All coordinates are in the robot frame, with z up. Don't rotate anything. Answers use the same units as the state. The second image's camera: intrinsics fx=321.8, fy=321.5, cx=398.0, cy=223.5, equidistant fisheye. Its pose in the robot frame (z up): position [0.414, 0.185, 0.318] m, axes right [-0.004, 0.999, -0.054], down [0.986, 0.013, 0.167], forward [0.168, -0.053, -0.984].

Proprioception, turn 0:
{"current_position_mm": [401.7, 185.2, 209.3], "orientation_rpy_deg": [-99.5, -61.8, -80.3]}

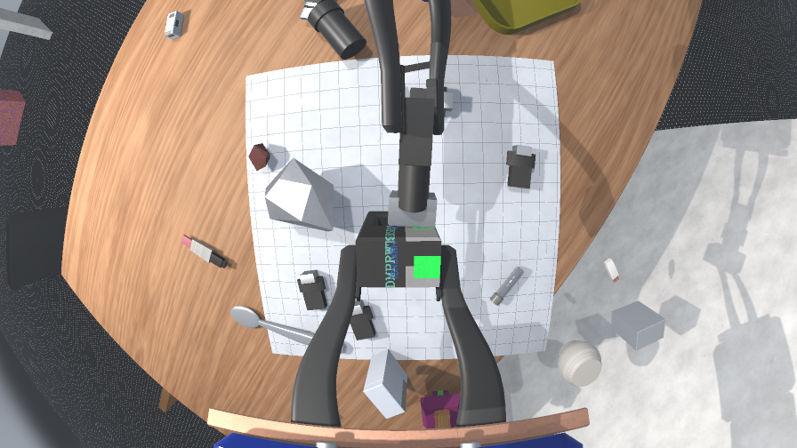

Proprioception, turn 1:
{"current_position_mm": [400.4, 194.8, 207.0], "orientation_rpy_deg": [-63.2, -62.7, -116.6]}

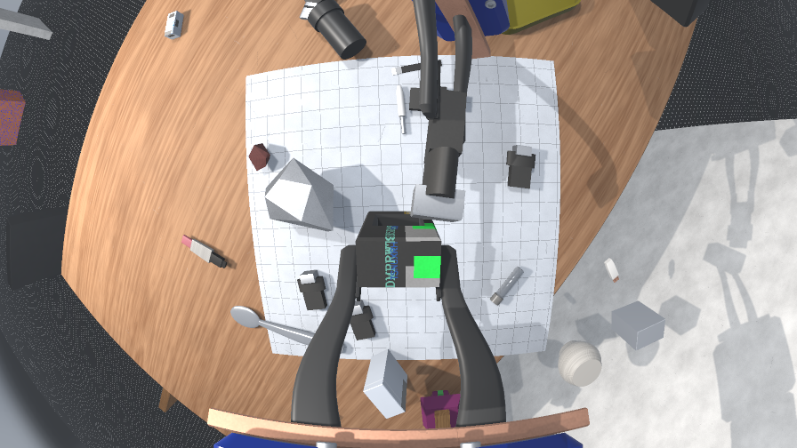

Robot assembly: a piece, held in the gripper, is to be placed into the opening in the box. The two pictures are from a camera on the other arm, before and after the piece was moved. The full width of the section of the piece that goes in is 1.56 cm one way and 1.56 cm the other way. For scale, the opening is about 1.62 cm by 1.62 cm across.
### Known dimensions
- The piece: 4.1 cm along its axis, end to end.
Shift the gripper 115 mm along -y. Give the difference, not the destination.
[0.0, -115.0, 0.0]
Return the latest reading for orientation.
[-63.2, -62.7, -116.6]
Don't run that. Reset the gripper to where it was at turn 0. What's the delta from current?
[1.3, -9.6, 2.3]
